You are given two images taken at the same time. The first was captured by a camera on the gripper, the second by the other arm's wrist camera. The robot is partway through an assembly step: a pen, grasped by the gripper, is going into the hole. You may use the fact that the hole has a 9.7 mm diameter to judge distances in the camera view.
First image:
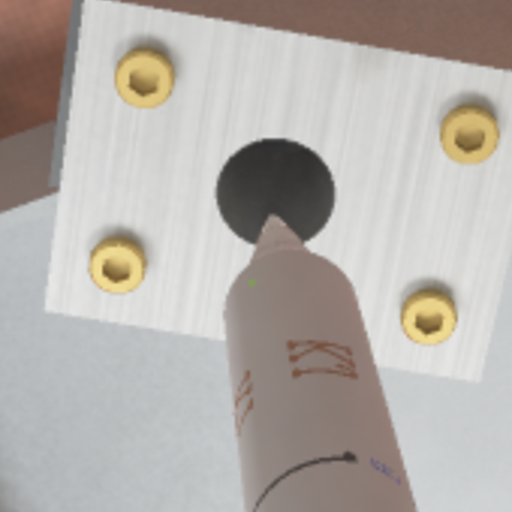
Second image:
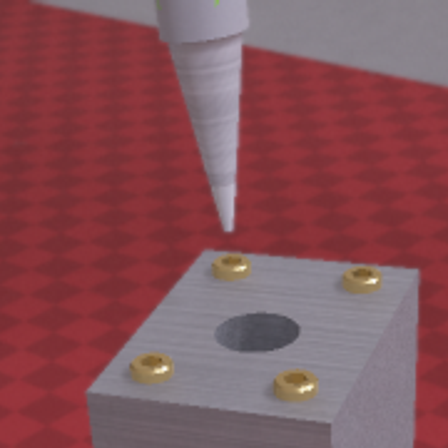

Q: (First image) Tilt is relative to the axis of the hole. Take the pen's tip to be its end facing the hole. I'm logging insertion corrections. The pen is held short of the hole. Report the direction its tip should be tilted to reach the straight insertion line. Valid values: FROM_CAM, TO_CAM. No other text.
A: TO_CAM
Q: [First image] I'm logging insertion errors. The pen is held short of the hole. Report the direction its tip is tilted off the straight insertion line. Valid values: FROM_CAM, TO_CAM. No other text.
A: FROM_CAM
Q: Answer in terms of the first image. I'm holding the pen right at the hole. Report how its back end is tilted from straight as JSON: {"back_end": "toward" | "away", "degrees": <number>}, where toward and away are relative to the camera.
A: {"back_end": "toward", "degrees": 5}
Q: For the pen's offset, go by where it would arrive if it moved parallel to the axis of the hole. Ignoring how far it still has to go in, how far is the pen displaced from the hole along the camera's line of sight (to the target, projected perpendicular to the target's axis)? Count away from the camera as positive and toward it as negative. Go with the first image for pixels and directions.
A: -3 mm
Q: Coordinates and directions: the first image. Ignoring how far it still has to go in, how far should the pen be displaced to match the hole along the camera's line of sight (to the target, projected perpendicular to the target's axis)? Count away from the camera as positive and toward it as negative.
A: +3 mm
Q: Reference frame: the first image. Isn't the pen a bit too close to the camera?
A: Yes
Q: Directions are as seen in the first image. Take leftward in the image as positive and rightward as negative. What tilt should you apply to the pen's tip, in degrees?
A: -5°
